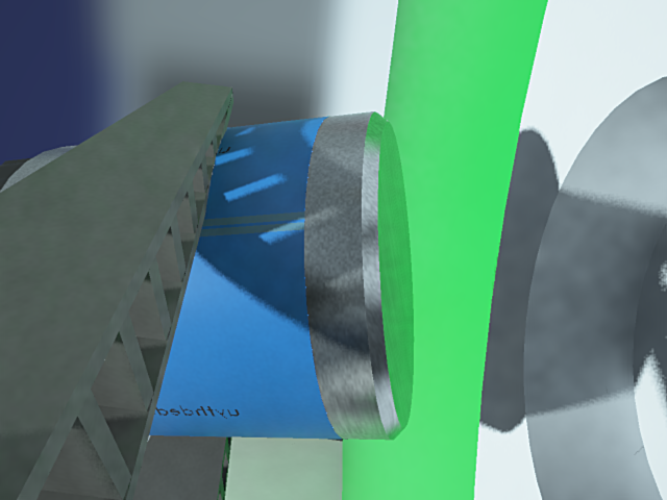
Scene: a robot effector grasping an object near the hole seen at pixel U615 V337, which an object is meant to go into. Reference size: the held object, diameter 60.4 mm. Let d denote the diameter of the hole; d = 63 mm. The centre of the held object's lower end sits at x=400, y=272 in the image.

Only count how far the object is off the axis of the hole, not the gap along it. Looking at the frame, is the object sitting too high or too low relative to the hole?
Too high
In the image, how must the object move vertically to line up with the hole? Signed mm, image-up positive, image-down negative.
-5.7 mm
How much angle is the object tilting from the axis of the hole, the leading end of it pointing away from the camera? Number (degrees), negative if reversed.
-13
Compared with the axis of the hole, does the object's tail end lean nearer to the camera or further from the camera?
Further
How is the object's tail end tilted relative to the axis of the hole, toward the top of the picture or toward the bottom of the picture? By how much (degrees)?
Down, 9°
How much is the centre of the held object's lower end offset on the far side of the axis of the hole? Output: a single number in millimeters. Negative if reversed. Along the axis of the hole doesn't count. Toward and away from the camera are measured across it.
35.7
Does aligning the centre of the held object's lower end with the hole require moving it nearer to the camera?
Yes
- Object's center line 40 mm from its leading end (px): x=206, y=281
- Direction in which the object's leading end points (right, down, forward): [0.97, -0.06, -0.22]
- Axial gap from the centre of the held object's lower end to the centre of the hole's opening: 23.2 mm
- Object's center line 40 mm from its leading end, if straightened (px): x=192, y=247
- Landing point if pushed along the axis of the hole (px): x=521, y=287
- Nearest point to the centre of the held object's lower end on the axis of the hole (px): x=428, y=314
